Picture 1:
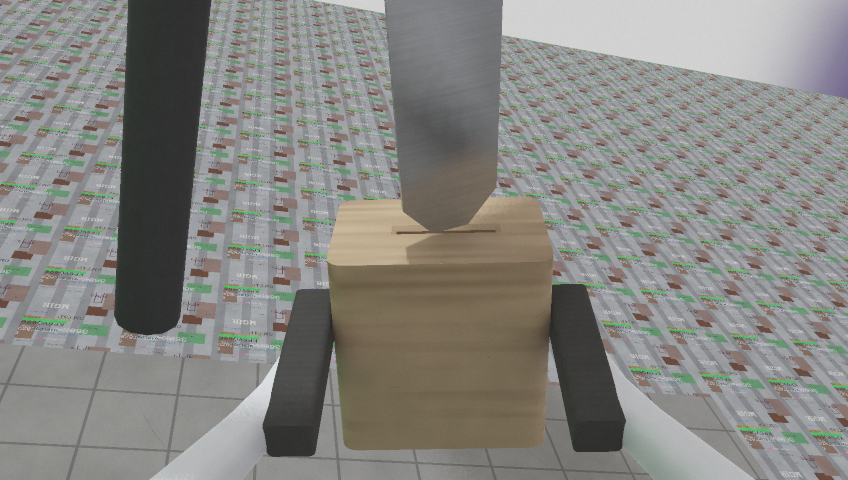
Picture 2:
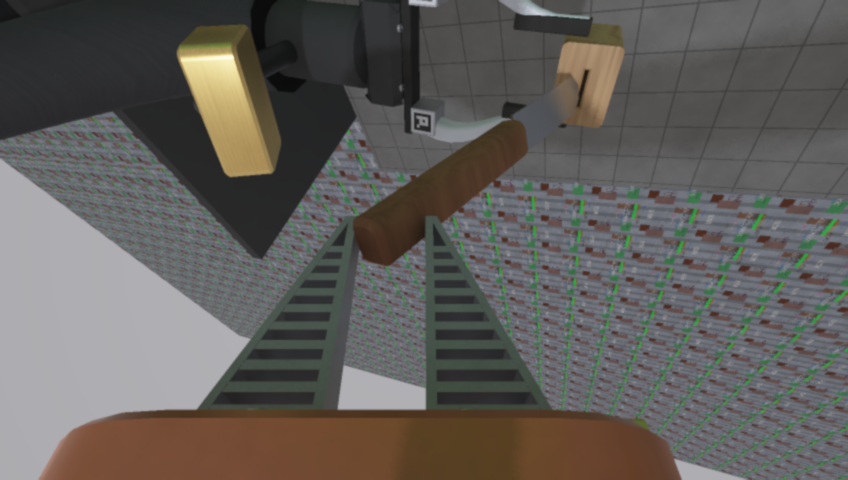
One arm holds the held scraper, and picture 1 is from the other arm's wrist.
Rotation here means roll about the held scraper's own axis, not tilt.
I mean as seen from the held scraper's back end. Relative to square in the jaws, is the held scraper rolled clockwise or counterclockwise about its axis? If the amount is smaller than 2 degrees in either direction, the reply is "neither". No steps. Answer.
counterclockwise
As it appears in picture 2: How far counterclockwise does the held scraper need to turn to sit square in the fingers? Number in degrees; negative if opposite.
-18
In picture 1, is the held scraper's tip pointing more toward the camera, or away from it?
away
